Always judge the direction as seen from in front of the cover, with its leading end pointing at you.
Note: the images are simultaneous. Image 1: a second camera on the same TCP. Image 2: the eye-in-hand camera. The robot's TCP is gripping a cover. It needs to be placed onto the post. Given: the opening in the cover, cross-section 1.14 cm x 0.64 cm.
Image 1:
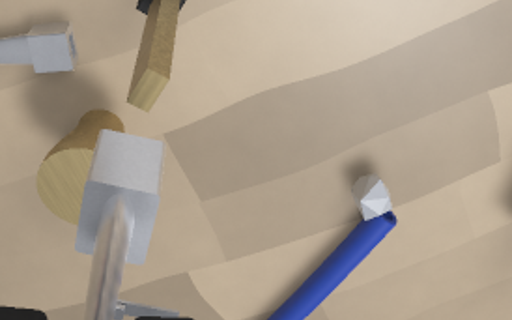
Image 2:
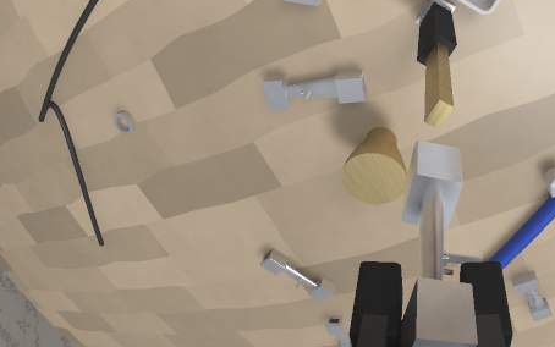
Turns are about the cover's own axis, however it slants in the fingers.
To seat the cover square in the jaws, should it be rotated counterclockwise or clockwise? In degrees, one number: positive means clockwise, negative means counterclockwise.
+13.2
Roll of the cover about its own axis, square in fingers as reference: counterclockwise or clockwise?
counterclockwise
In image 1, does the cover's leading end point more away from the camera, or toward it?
away
